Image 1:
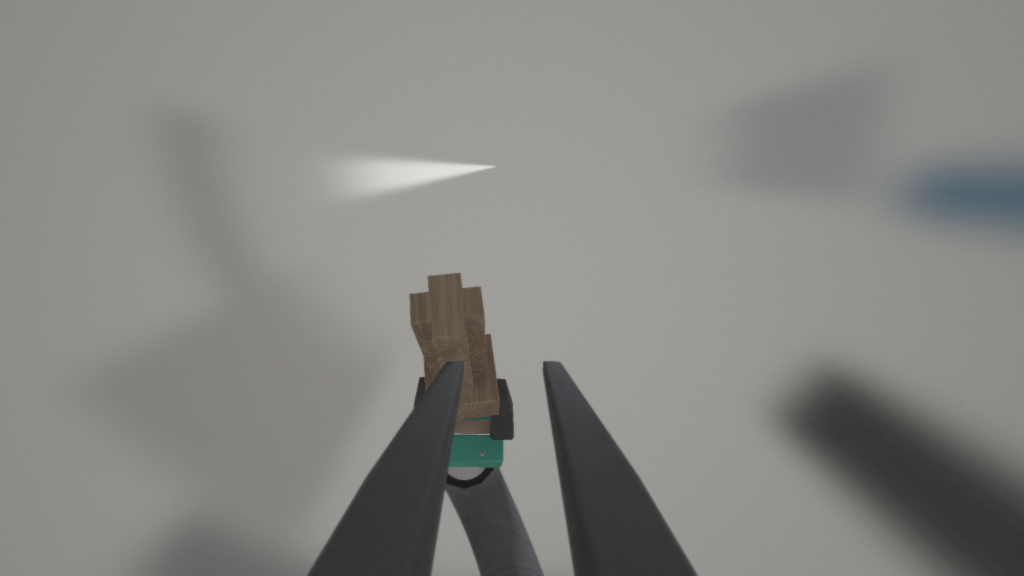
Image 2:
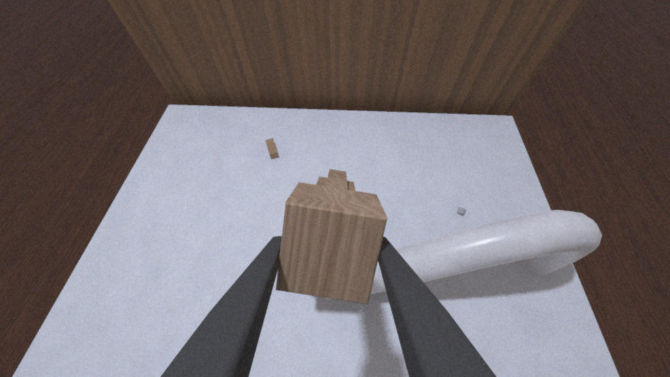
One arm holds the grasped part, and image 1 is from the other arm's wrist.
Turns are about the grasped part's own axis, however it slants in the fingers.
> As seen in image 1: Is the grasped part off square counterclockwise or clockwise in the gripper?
counterclockwise
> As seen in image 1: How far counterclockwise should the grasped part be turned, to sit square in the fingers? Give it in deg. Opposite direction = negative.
-8
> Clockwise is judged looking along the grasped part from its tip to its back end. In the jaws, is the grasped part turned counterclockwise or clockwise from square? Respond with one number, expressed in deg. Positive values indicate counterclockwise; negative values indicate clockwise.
8
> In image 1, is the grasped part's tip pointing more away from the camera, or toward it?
toward
